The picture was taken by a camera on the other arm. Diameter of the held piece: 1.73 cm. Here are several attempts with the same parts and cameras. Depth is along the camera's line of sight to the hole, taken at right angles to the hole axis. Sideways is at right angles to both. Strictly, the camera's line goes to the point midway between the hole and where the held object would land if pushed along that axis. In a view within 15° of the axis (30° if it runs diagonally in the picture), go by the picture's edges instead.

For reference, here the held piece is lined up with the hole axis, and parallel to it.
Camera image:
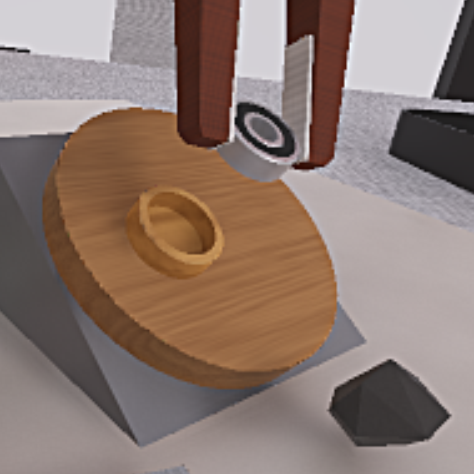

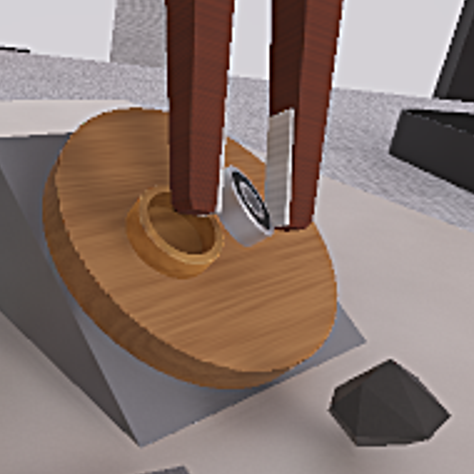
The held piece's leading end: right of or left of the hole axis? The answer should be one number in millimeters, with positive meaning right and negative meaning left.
6.3
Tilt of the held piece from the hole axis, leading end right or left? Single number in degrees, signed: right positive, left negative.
-16
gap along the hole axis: 10.3 mm

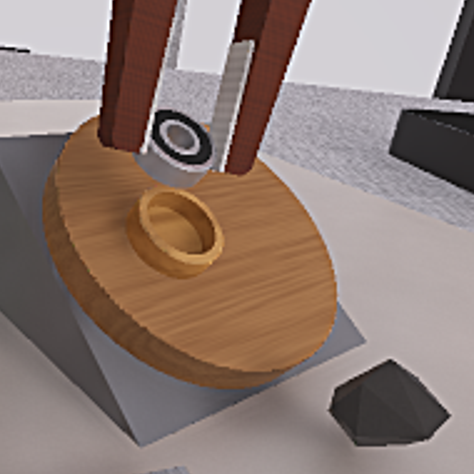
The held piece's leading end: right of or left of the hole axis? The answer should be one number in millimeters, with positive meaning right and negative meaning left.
-11.9
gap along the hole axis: 16.1 mm

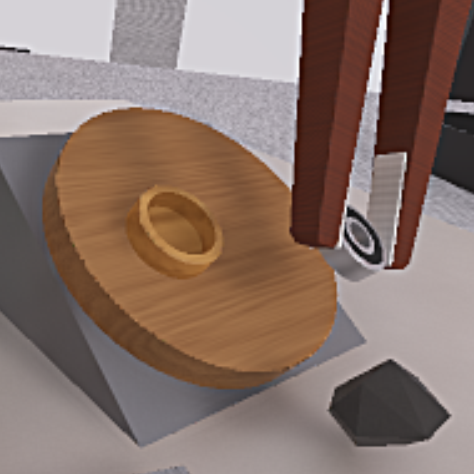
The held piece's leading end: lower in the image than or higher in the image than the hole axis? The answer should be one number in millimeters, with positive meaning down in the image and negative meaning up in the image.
28.1
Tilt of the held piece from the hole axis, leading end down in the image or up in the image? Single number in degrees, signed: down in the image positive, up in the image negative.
-8
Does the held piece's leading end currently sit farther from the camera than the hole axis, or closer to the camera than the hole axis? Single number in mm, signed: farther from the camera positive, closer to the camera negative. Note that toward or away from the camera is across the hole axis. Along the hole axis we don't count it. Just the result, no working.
16.4
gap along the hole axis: 13.4 mm

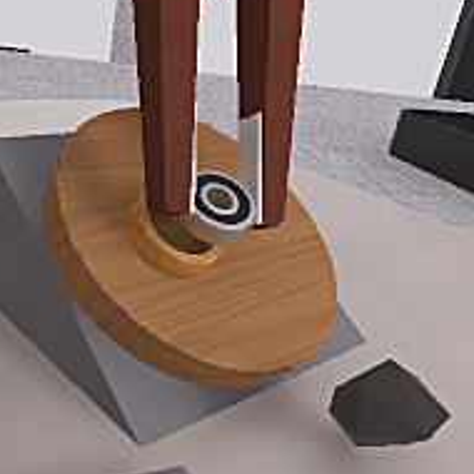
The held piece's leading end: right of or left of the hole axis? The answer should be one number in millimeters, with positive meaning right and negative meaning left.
3.4
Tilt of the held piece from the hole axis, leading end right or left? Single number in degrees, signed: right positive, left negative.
7
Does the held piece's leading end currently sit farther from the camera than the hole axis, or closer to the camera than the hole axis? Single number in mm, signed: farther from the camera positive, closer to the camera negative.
3.3
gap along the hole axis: 4.4 mm

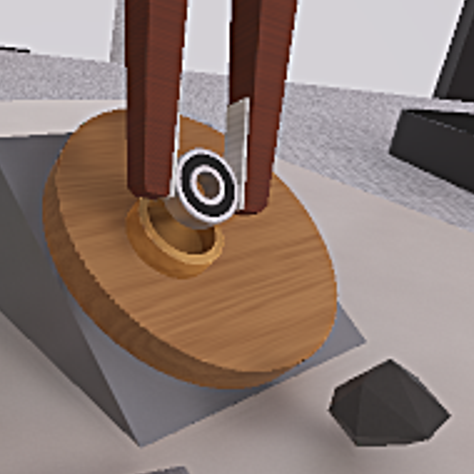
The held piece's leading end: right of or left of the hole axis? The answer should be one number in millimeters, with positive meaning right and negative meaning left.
-2.5
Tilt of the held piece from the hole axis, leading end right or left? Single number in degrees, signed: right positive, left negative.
-14
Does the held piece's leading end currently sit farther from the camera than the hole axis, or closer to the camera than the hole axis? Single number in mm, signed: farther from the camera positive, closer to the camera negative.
2.5
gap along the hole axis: 6.5 mm
